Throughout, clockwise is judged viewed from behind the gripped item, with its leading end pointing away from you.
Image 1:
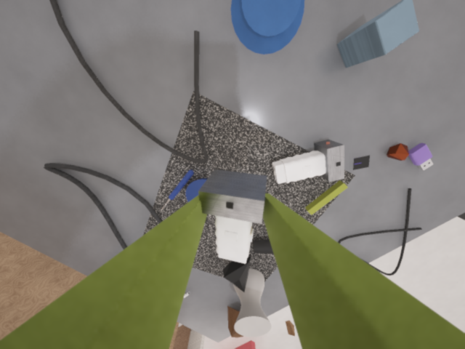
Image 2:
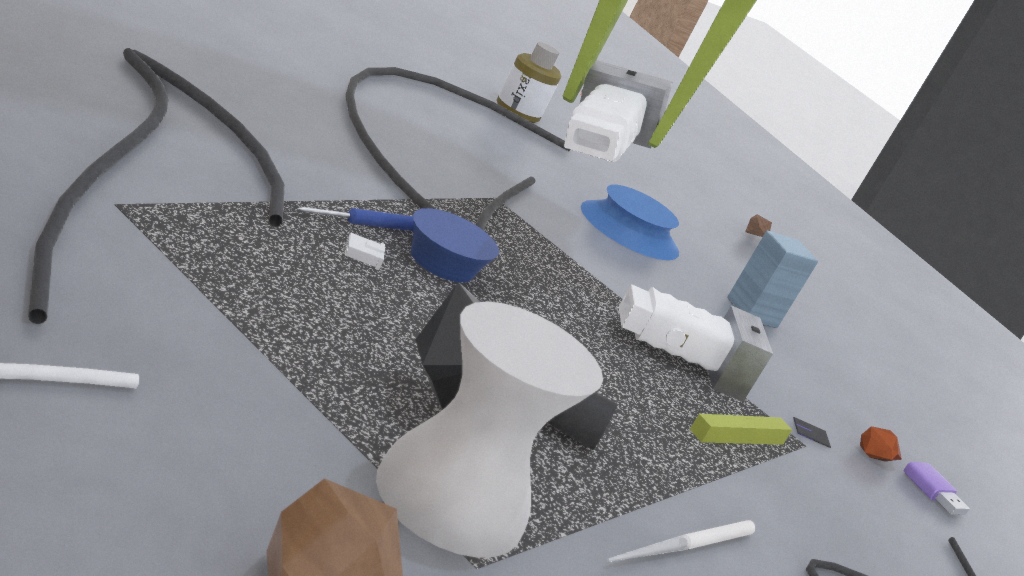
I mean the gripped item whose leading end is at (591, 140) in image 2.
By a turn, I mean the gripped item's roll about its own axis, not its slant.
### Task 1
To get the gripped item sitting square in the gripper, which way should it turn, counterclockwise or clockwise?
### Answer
Counterclockwise
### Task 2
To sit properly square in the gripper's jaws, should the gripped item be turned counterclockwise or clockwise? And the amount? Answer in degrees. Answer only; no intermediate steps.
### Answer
Counterclockwise, 13 deg
